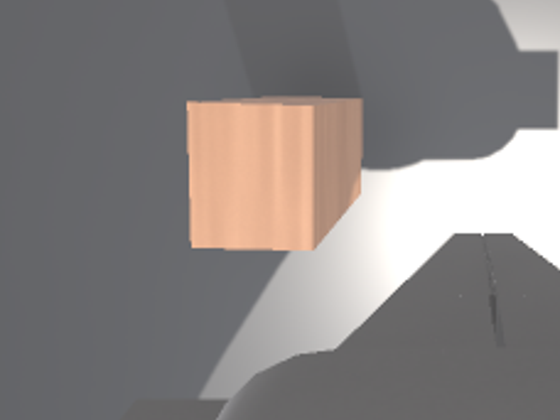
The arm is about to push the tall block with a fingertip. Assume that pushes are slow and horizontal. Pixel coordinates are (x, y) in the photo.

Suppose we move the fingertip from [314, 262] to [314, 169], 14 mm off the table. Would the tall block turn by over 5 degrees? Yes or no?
No
